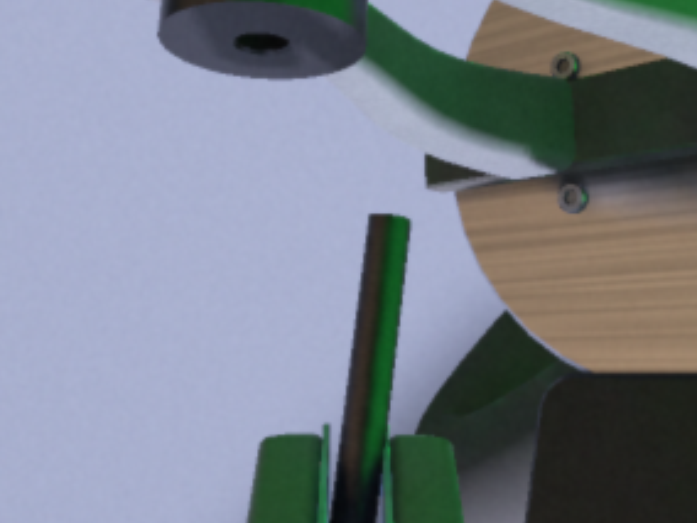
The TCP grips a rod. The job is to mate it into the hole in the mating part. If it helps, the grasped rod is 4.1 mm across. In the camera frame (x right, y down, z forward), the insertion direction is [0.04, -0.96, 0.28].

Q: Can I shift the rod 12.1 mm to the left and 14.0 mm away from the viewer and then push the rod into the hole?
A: No. That move goes the wrong way. Tilt the rod's back end 6° to the right, pivoting on its tip. Shift the rod 12.1 mm to the left and 14.0 mm toward the viewer. Then push it straight in.

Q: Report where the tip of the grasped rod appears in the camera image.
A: [390, 218]

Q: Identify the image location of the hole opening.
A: [262, 44]

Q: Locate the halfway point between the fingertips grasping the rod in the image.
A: [355, 458]

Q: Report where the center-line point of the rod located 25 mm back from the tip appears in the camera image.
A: [356, 494]

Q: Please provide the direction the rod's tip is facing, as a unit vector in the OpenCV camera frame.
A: [0.13, -0.95, 0.27]

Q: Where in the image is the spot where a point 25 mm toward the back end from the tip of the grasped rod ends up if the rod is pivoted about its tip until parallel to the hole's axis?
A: [384, 496]

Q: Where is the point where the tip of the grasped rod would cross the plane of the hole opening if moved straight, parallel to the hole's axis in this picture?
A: [392, 102]
